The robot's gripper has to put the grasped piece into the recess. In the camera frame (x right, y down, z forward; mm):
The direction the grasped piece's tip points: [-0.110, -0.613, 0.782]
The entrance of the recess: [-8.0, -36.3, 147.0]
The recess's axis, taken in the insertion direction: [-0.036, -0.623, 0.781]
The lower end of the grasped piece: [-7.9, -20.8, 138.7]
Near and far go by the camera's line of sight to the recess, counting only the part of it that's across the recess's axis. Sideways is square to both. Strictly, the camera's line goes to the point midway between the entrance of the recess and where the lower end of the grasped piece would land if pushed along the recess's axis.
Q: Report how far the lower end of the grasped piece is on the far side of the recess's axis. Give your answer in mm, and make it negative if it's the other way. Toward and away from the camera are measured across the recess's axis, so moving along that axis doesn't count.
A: 7
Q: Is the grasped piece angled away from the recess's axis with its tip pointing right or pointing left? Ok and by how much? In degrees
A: left, 4°
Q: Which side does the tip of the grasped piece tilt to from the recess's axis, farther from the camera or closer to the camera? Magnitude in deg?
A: farther, 1°
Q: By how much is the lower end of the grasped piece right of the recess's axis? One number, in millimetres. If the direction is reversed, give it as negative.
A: 0
